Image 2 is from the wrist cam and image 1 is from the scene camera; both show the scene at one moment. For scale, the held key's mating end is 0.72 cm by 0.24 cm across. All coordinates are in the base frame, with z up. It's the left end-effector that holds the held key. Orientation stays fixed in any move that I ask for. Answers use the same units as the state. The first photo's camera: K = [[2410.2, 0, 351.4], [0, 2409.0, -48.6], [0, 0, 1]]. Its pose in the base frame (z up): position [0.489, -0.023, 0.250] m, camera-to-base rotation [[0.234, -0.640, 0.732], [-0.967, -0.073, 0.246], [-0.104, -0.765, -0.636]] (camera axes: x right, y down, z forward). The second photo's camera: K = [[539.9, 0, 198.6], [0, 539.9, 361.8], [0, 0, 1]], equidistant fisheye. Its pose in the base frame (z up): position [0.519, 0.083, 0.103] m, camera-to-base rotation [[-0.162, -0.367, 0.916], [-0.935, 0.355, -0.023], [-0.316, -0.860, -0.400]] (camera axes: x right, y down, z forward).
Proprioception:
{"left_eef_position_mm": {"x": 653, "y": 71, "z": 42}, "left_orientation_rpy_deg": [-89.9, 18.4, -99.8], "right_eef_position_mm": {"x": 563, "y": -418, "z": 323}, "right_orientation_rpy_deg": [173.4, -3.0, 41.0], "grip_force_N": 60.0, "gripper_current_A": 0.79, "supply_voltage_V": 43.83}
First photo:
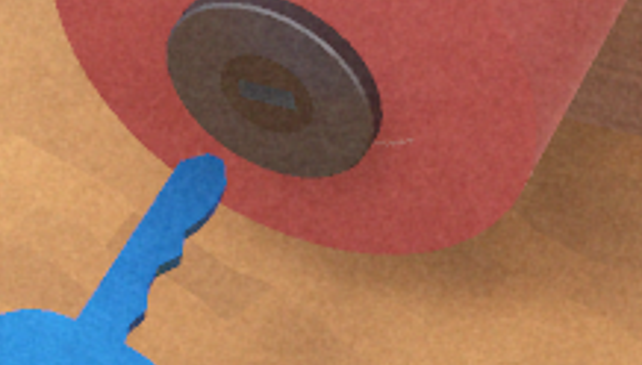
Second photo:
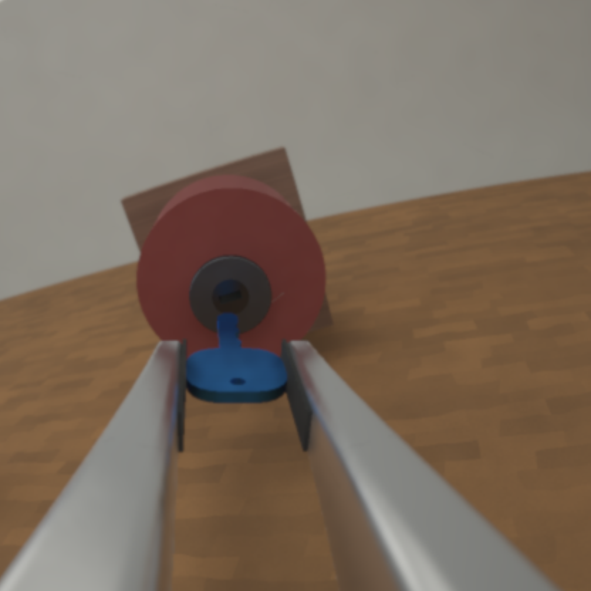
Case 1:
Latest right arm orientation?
[173.4, -3.0, 41.0]
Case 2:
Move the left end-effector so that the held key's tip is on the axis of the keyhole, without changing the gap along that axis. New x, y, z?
{"x": 653, "y": 69, "z": 45}
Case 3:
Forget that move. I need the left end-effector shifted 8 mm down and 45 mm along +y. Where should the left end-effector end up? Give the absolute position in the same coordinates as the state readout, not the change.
{"x": 653, "y": 116, "z": 34}
